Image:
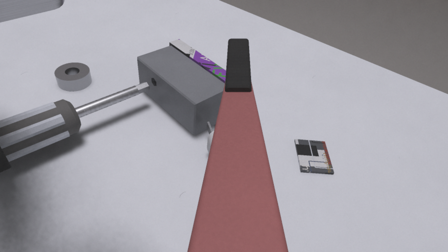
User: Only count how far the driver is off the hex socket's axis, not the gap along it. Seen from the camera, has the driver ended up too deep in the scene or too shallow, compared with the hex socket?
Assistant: Too deep
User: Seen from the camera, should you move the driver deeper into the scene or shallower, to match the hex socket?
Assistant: Shallower
